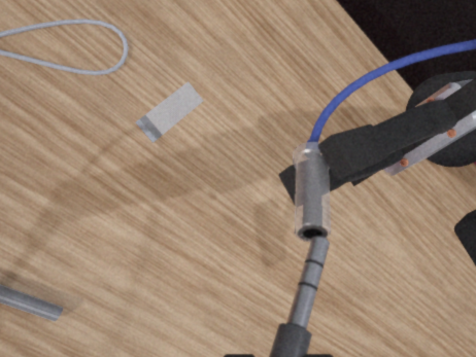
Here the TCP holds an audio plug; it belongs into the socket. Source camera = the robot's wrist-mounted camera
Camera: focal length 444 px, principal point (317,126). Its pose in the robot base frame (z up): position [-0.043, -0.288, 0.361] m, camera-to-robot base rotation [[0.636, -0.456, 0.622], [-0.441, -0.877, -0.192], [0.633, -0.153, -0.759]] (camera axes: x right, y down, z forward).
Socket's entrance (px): (312,233)
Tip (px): (321,238)
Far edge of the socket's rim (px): (312,238)
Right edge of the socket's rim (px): (322,233)
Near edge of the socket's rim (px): (312,228)
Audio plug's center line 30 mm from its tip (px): (295,330)
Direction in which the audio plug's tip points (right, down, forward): [0.26, -0.75, 0.61]
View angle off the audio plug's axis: 66°
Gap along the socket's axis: 3 mm
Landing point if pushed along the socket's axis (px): (321,232)

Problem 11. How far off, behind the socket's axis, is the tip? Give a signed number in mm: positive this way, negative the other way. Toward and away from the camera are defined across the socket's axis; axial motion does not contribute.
-1

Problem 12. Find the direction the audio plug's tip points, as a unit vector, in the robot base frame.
[0.89, 0.43, -0.18]

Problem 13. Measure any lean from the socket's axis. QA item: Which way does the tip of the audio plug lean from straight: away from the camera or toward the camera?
The tip leans 5° toward the camera.

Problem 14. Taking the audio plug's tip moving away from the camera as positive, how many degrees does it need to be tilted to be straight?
5°

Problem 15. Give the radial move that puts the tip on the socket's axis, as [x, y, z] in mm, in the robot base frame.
[-1.8, 0.7, -2.4]

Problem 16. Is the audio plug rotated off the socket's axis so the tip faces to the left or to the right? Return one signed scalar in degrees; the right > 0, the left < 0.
16

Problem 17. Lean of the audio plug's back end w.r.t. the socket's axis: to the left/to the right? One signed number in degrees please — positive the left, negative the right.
16

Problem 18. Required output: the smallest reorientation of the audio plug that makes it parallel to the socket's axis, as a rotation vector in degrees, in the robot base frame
[-5, 14, 7]
